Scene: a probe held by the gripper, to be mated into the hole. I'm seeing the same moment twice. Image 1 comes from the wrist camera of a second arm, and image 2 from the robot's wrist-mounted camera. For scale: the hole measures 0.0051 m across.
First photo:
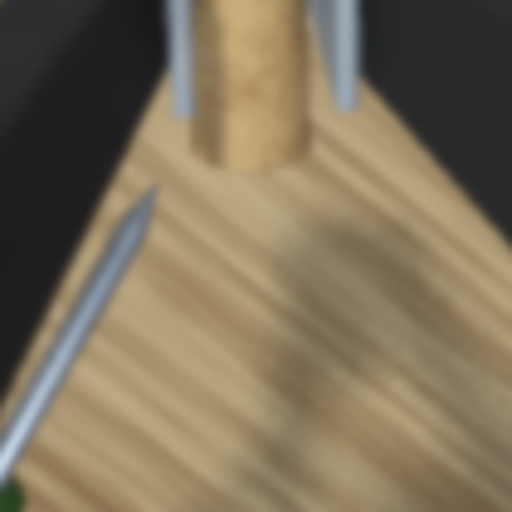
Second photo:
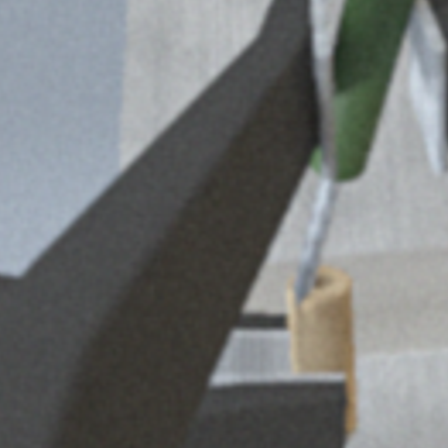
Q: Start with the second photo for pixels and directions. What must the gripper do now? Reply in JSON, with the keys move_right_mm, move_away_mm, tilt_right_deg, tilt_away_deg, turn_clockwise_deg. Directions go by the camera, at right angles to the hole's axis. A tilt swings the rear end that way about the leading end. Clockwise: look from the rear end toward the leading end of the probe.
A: {"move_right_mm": 4.0, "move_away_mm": 9.5, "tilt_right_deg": -11, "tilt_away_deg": 28, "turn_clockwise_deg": 0}
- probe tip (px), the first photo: (156,185)
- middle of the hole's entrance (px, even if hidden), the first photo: (251,150)
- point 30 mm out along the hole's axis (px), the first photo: (260,431)
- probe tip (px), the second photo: (298,305)
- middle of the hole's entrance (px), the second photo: (319,281)
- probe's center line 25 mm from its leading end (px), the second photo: (321,219)
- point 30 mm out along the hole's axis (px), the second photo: (310,125)
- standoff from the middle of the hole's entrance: 1.3 mm
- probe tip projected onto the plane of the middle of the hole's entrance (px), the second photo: (298,311)
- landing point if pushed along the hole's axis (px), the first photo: (155,172)
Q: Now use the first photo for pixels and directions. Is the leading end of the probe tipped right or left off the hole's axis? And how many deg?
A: 28° right
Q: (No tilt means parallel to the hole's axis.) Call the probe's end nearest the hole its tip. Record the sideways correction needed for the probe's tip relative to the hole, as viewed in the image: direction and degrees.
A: Left, 28°
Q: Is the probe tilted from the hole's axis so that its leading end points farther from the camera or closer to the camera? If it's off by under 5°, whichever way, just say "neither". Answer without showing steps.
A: closer
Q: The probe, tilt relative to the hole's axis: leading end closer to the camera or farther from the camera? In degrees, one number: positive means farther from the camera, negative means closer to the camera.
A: -11
